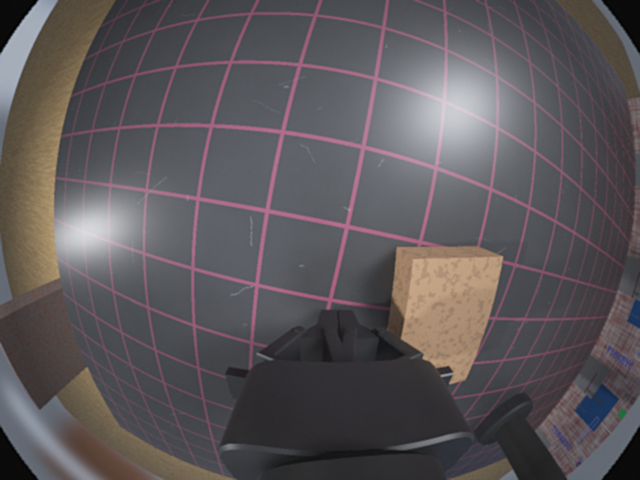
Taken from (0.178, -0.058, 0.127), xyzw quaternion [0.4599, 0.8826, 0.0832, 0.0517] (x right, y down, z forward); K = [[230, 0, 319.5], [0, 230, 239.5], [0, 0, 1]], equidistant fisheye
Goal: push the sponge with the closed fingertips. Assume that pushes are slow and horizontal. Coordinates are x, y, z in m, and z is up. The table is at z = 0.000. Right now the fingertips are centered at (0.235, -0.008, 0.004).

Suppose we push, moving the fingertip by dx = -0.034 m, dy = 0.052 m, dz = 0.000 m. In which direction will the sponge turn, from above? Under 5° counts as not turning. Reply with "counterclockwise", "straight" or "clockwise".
straight
